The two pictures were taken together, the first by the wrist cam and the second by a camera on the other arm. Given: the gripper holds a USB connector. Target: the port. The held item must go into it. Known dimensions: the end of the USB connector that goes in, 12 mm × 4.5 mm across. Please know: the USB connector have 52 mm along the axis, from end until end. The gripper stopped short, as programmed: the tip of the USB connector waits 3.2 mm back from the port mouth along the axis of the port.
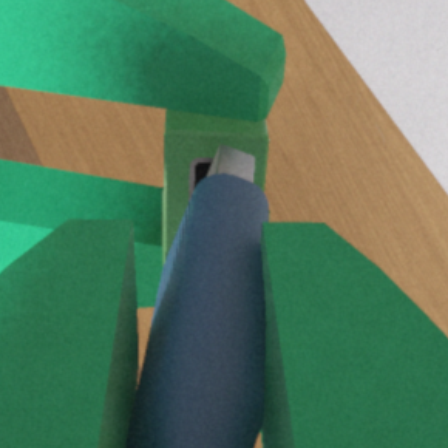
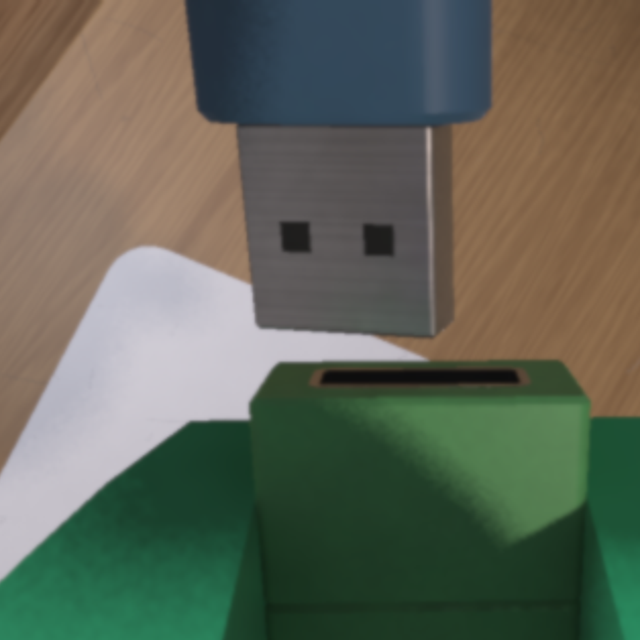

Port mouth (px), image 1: [213, 207]
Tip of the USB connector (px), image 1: [220, 191]
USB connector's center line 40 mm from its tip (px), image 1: [192, 407]
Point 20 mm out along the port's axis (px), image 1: [216, 296]
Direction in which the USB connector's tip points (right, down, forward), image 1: [0.03, -0.62, 0.78]
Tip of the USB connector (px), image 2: [355, 326]
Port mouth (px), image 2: [420, 377]
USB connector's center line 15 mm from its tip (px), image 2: [340, 62]
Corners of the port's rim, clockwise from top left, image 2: [324, 370], [515, 369], [522, 384], [317, 386]
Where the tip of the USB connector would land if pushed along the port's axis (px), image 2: [357, 376]
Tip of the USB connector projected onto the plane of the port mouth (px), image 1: [219, 179]
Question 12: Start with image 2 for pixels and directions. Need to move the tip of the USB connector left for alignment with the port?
No
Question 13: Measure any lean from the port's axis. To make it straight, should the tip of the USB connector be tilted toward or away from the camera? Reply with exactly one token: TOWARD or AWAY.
TOWARD
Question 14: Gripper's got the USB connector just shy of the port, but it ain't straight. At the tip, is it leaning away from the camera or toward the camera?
Away
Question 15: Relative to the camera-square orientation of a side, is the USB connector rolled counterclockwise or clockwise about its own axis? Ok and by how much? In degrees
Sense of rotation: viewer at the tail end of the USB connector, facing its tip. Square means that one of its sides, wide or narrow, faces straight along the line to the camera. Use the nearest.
Clockwise, 21°
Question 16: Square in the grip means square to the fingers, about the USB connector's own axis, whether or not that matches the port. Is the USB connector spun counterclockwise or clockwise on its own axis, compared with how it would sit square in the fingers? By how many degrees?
Clockwise, 20°
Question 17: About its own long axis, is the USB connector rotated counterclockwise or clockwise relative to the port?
Clockwise
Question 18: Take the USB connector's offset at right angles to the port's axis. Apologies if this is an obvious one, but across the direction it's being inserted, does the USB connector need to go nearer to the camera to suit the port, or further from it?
nearer
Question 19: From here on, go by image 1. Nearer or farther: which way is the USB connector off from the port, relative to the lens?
Nearer
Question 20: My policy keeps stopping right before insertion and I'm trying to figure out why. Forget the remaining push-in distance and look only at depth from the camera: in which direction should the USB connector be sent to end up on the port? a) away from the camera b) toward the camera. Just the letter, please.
a
